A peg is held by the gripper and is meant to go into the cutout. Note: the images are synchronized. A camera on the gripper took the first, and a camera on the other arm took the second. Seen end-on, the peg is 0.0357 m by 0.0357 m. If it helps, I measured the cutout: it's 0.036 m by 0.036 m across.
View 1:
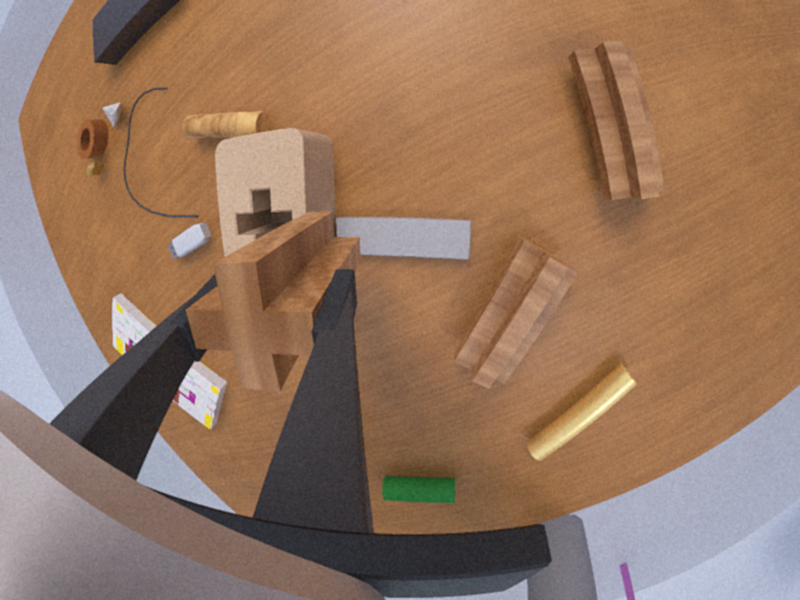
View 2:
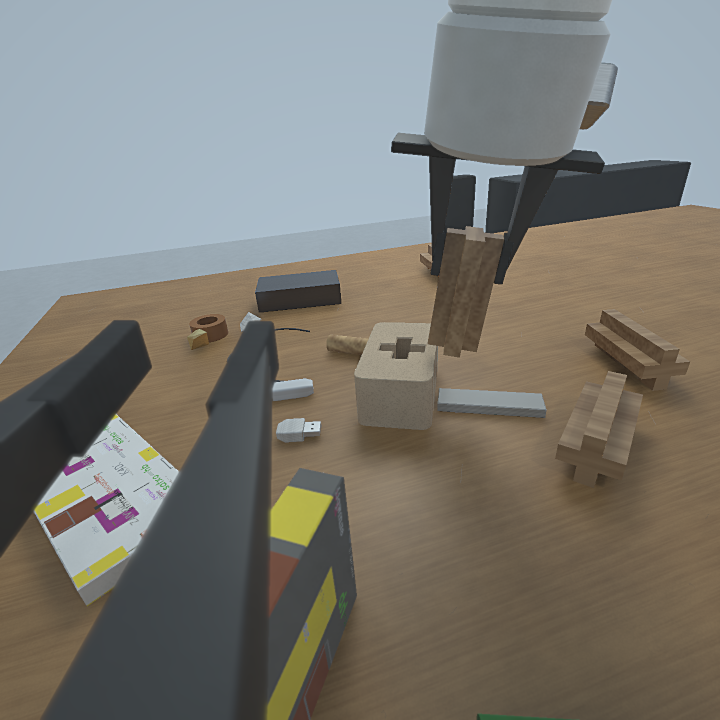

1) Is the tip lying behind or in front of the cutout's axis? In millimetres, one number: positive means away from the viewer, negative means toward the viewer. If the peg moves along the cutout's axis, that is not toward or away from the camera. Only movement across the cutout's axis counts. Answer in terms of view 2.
-13.9
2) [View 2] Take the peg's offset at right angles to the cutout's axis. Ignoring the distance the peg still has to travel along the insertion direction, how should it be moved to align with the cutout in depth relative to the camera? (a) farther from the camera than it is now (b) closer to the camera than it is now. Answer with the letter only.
a
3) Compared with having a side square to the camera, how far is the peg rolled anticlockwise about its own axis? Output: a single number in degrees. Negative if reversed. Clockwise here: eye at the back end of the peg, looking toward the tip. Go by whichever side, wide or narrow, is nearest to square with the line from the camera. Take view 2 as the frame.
4
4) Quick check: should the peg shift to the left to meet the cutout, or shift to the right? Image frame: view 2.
It should shift to the left.
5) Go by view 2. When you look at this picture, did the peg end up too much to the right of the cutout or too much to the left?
right
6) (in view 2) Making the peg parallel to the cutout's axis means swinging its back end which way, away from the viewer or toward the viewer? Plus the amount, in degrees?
1 deg away
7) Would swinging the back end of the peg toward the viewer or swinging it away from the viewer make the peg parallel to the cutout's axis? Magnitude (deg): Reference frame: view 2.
1 deg away
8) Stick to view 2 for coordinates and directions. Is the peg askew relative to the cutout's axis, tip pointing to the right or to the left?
Left
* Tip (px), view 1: [322, 249]
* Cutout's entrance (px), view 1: [262, 223]
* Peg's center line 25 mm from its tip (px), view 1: [307, 265]
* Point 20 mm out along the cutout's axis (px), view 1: [240, 231]
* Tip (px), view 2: [452, 344]
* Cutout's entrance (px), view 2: [402, 347]
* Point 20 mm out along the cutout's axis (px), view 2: [401, 324]
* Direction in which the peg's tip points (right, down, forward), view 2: [-0.08, 0.85, 0.51]
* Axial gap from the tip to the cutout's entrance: 9.6 mm
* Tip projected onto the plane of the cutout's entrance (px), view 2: [451, 356]
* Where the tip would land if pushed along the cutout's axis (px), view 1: [329, 244]
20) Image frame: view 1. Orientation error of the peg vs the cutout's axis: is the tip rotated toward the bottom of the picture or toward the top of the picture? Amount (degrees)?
3 deg up
